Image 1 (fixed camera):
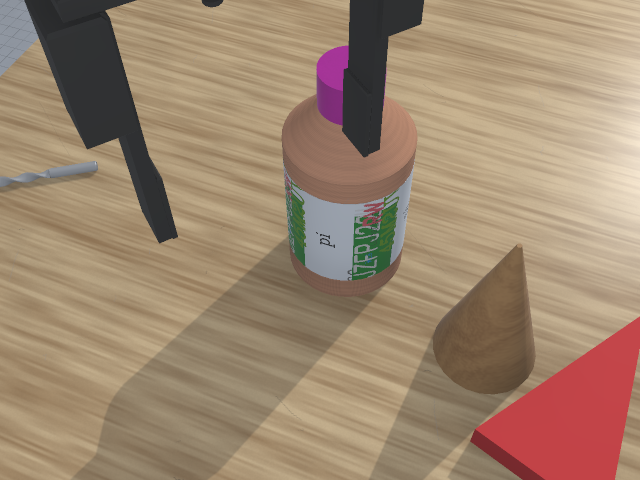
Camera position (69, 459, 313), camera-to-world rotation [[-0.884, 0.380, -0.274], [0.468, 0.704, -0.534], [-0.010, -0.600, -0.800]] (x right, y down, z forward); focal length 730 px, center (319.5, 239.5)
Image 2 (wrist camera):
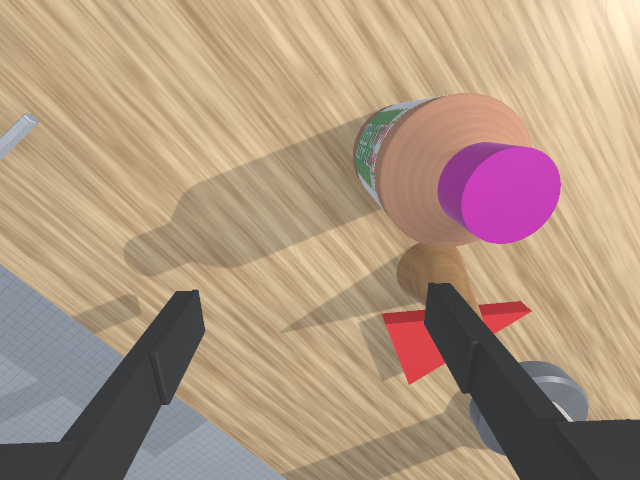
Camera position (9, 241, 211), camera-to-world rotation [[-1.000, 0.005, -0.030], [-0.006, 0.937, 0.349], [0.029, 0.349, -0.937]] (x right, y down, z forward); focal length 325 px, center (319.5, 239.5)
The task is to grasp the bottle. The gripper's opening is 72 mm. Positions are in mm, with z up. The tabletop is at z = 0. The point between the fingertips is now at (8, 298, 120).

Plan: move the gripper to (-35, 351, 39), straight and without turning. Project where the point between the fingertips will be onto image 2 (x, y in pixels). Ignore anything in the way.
(381, 308)

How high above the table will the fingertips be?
39 mm

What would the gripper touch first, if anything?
The cone
